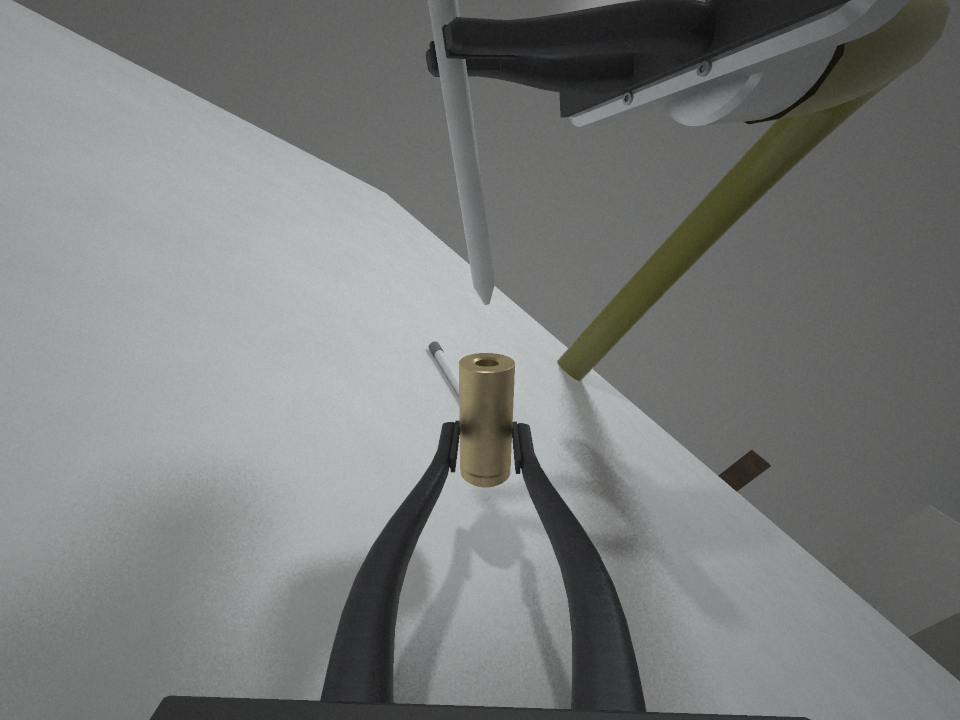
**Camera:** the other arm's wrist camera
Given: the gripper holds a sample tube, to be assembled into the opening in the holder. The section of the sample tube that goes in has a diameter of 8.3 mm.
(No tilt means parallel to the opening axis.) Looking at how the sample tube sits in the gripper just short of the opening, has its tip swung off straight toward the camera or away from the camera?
Its tip has swung 5° away from the camera.
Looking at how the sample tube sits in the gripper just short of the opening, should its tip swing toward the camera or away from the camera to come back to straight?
Its tip should swing 5° toward the camera.
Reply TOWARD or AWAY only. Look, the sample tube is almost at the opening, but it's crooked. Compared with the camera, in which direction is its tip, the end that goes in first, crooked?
AWAY
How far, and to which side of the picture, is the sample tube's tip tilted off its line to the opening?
9° to the right
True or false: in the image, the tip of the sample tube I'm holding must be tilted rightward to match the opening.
False
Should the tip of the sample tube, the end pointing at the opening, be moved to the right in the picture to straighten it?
No
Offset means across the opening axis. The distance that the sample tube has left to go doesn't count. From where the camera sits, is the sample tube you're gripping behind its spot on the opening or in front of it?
Behind
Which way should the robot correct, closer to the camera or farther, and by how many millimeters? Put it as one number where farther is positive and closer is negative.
-1.8 mm
